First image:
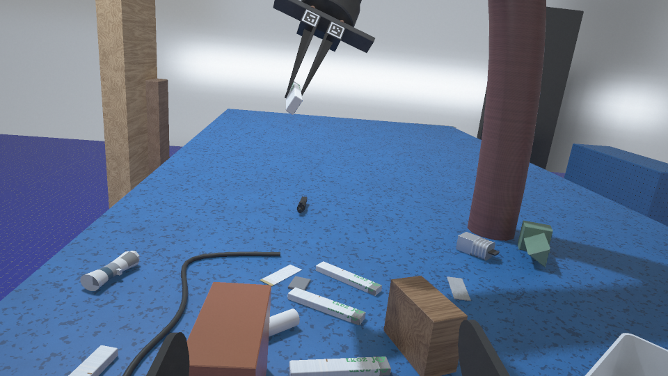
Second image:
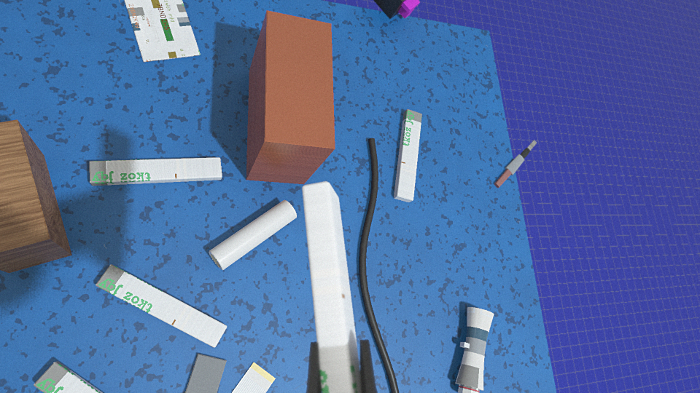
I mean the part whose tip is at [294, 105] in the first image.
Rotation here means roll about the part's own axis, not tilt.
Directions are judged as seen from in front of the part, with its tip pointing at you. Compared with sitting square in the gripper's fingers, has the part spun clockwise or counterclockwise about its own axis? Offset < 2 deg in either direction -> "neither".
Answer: Clockwise

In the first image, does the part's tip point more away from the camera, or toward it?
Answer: Toward
